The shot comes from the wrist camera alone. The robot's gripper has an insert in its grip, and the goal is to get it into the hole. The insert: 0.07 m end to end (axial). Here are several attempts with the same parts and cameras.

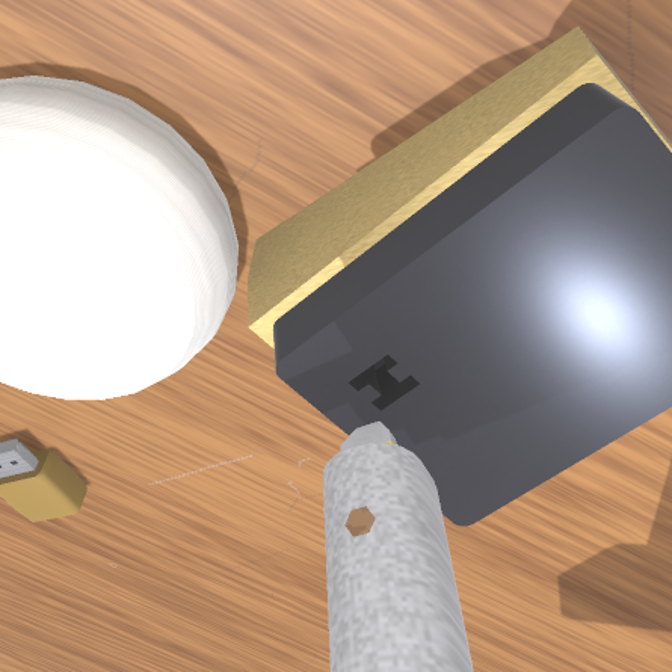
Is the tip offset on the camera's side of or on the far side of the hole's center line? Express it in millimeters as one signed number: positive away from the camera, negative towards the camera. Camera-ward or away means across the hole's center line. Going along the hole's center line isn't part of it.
+3

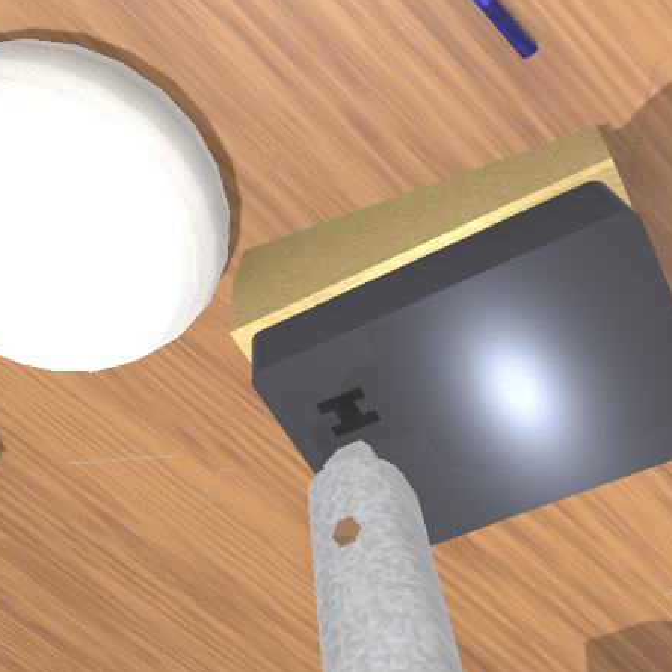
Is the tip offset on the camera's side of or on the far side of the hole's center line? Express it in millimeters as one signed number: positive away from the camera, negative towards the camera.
0

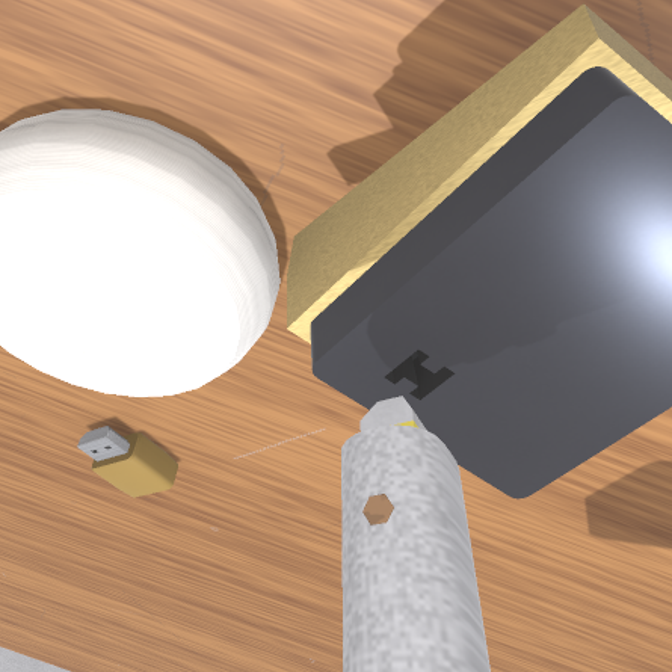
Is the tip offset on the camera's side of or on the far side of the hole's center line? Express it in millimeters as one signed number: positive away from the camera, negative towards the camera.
-6

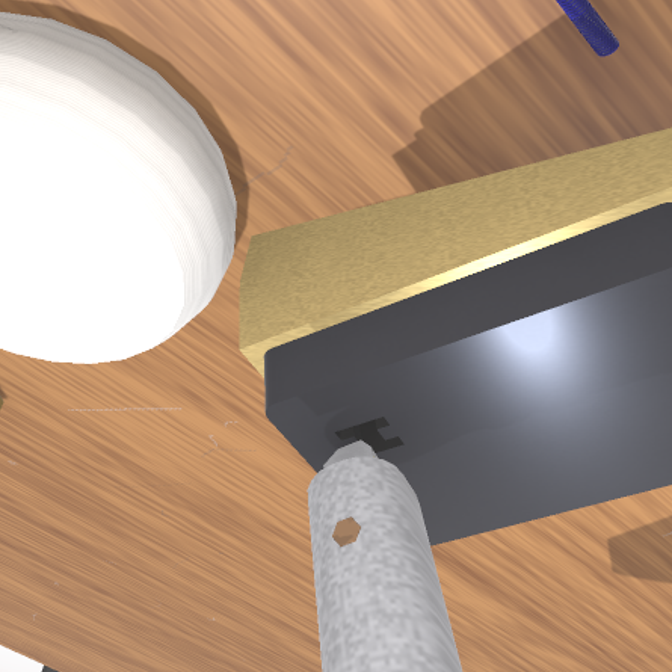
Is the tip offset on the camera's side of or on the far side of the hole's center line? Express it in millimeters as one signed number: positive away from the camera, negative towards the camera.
+2

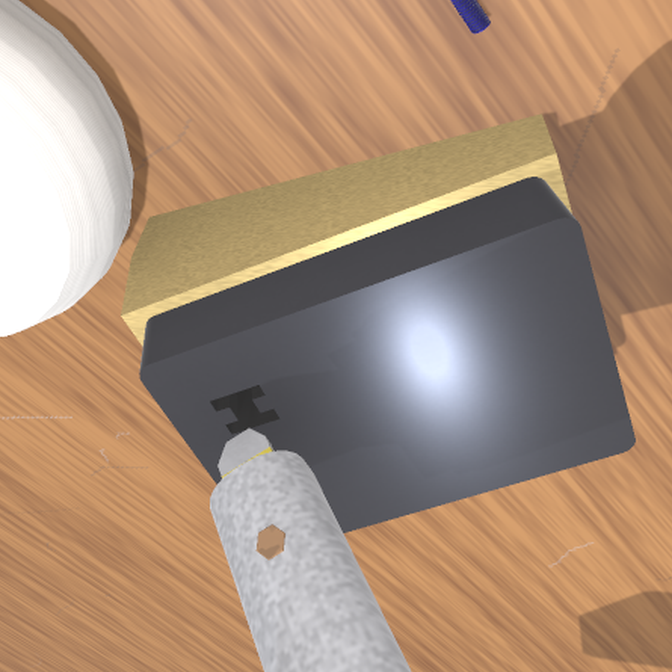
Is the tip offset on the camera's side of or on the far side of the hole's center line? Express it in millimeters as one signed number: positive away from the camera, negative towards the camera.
+3

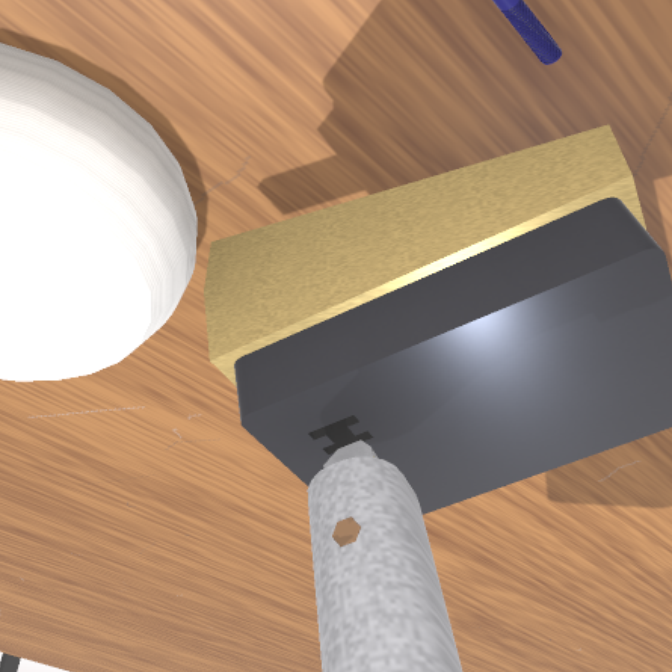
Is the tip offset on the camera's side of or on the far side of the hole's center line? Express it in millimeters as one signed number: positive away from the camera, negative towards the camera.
0

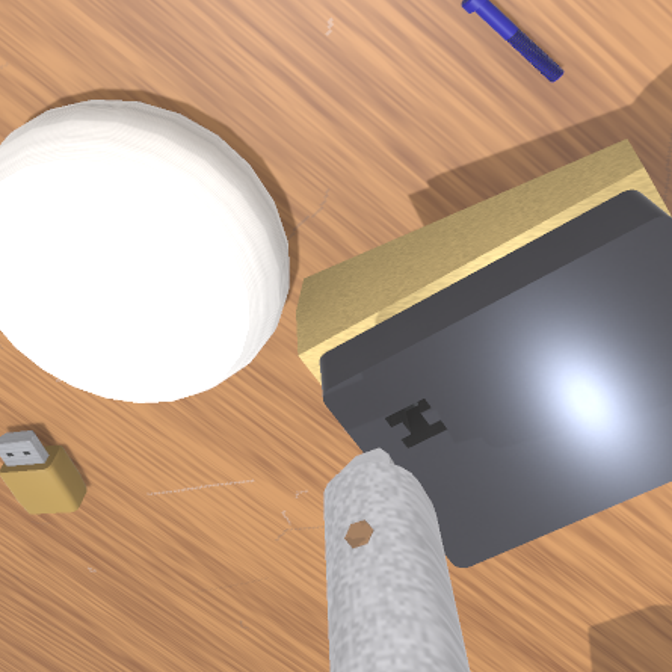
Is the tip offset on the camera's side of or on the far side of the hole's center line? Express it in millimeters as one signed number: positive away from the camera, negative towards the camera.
-8

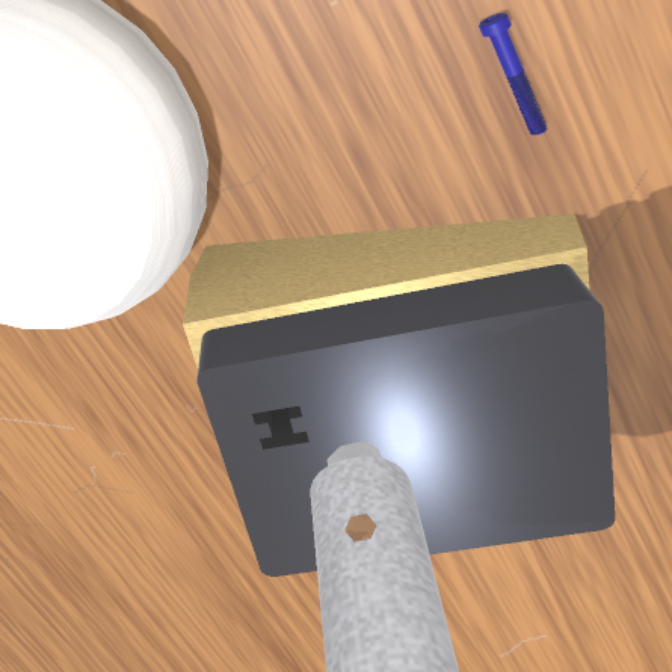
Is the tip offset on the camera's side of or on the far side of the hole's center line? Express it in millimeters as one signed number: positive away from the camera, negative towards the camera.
-2
